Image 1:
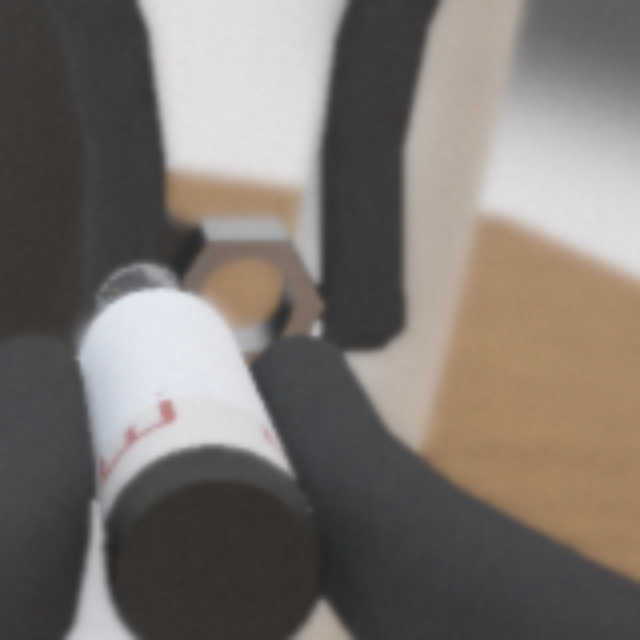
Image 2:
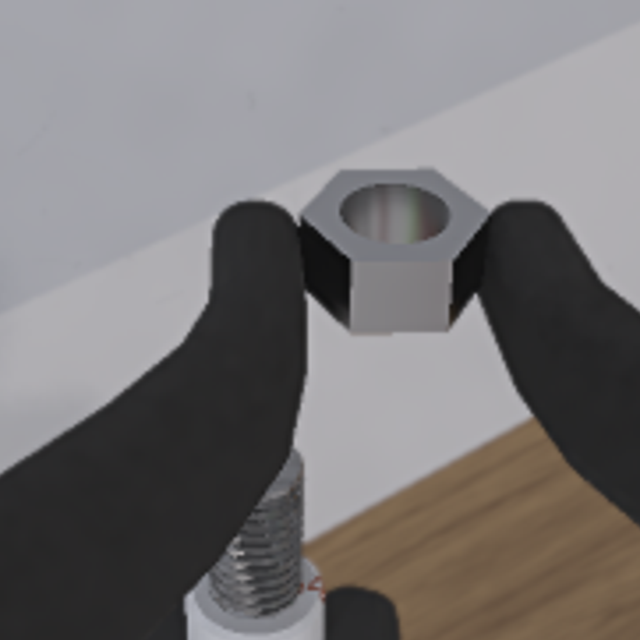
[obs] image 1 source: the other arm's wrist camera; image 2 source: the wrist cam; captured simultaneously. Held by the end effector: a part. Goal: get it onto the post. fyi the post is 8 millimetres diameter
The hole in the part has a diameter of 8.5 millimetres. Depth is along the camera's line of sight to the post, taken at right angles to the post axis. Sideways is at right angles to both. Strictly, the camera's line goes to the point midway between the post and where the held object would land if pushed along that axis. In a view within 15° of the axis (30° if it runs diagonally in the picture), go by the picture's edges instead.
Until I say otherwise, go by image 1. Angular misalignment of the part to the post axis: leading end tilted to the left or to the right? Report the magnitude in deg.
0.0°
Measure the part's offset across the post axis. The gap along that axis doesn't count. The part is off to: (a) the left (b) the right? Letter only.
b
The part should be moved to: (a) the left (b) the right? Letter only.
a
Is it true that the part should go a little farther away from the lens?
No
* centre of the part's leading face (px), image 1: (246, 306)
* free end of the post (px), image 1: (142, 309)
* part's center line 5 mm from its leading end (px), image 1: (238, 290)
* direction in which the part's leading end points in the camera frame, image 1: [0.00, 0.23, -0.97]
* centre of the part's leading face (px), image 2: (390, 285)
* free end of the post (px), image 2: (256, 463)
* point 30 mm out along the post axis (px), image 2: (258, 142)
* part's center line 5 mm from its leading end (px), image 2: (393, 232)
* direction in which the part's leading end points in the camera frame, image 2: [-0.01, 0.87, 0.49]
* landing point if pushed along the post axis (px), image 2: (382, 428)
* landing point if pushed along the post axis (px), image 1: (270, 357)
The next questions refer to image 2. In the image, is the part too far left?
No
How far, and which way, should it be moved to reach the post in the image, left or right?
10 mm left
